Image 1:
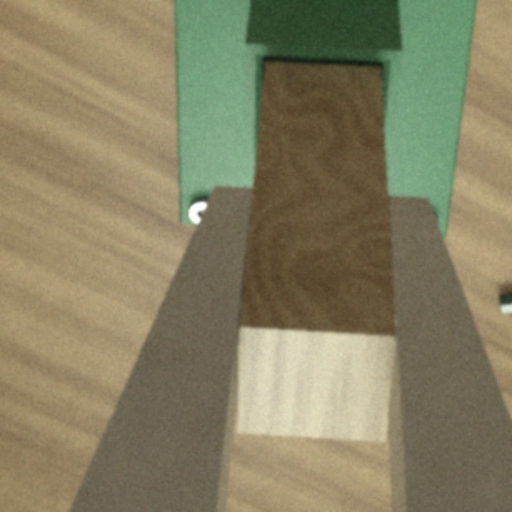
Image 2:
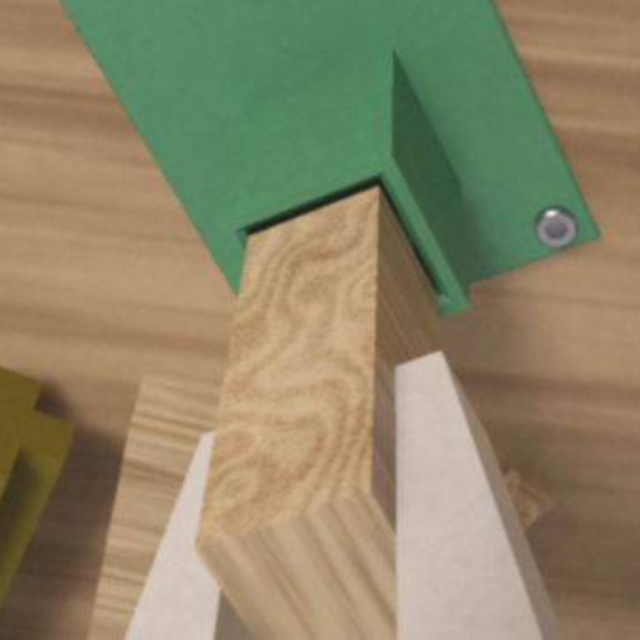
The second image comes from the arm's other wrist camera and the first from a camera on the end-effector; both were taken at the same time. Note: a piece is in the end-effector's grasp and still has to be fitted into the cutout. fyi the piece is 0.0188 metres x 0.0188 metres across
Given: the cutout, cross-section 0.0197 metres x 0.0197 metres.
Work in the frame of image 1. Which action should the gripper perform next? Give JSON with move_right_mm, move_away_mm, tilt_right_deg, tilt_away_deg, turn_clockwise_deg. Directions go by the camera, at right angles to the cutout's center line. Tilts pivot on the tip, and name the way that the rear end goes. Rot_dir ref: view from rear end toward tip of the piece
{"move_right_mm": 0.0, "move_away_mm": 0.1, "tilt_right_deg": 0, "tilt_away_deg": 0, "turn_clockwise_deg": 0}
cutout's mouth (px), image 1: [320, 111]
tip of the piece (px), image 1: [320, 111]
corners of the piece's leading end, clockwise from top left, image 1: [264, 62], [380, 67], [373, 159], [262, 153]
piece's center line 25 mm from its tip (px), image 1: [318, 211]
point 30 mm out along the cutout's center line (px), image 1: [317, 234]
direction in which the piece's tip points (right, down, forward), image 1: [0.07, -0.51, 0.86]
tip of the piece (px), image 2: [343, 267]
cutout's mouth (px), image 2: [343, 266]
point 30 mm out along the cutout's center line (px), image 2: [334, 408]
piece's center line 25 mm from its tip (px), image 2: [336, 383]
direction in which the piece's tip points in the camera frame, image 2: [0.09, -0.48, 0.87]
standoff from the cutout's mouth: 0.2 mm
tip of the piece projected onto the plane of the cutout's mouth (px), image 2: [343, 266]
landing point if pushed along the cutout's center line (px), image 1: [320, 111]
